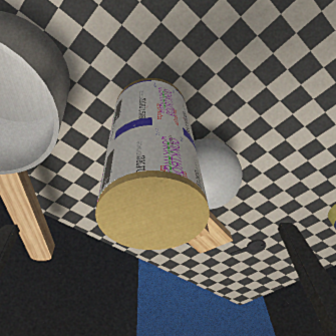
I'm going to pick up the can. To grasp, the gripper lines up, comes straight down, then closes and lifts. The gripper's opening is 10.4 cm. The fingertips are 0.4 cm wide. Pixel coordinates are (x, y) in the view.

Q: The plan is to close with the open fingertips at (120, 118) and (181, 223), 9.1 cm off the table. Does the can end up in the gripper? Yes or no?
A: Yes
